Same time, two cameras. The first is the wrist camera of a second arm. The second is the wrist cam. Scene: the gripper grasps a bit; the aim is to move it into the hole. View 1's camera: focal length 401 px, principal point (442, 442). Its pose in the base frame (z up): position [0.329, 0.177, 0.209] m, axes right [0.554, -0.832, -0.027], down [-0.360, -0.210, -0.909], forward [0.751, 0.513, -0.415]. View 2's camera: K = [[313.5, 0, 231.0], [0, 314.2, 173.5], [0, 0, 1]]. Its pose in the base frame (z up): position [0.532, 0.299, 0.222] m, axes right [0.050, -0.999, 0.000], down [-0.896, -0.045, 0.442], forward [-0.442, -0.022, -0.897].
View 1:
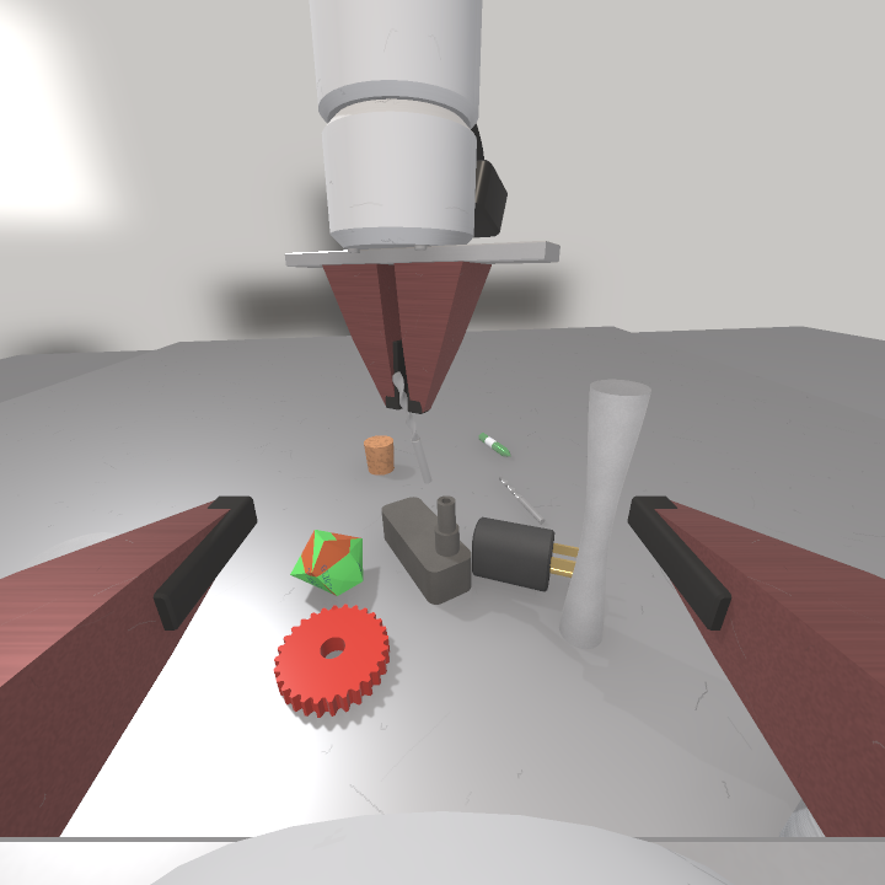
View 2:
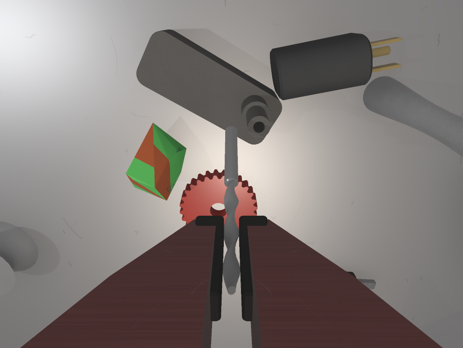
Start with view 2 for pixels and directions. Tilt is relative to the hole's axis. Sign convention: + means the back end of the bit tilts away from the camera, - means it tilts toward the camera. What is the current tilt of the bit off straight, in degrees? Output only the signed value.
+18

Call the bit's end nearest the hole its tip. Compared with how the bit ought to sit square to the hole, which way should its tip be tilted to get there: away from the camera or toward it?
Away from the camera

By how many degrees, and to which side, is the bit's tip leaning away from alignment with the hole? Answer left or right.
2 degrees, right

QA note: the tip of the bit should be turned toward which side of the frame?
Left

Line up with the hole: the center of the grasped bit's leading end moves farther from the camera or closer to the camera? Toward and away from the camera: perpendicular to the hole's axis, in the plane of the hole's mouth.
Farther

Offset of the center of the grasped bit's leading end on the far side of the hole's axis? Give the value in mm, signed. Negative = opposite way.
-3
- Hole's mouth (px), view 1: (446, 500)
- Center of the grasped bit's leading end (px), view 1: (427, 481)
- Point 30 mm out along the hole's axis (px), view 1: (444, 453)
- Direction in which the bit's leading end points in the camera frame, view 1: [0.18, 0.75, 0.63]
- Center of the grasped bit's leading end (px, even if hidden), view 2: (231, 130)
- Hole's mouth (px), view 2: (259, 127)
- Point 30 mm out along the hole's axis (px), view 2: (265, 152)
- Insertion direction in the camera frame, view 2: [0.00, -0.44, 0.90]
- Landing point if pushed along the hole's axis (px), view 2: (231, 124)
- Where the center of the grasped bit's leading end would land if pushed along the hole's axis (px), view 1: (428, 493)
